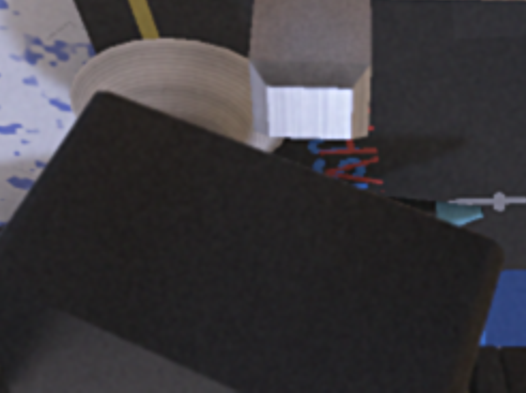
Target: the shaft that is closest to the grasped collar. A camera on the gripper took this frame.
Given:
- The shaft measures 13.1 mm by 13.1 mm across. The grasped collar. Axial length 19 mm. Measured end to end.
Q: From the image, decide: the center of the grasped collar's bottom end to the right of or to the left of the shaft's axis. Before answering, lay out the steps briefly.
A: Leading end at (281, 269), shaft at (309, 113)
Gap along the axis ≈ 21.0 mm
Pushed straight on, it lands at (291, 88)
Its miss has a component of 19.4 px left
Scale that way ≈ 9.23 px/mm
Offset = 19.4 / 9.23 = 2.1 mm
So: left
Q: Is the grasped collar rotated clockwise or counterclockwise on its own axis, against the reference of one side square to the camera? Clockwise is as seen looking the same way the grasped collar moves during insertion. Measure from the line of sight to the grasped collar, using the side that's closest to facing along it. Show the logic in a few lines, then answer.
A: Across its leading end, its midline runs from (108, 197) to (473, 350)
Square to the camera, that would run from (108, 180) to (465, 364)
So it's rolled about 10° counterclockwise
So: counterclockwise
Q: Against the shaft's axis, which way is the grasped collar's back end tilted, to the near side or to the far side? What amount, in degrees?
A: 0°
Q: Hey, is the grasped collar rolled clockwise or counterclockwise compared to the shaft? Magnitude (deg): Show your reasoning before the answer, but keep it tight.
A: Across its leading end, its midline runs from (108, 197) to (473, 350)
Matched to the shaft, that would run from (109, 204) to (475, 344)
So it's rolled about 4° clockwise
So: 4° clockwise
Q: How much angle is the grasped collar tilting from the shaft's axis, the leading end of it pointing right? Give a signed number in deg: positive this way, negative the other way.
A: +20
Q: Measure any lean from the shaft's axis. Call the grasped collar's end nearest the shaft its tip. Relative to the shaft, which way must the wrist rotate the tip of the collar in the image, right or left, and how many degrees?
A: Left, 20 degrees
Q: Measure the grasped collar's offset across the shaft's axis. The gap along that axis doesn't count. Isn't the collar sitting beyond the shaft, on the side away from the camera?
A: No
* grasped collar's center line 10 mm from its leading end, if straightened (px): (275, 376)
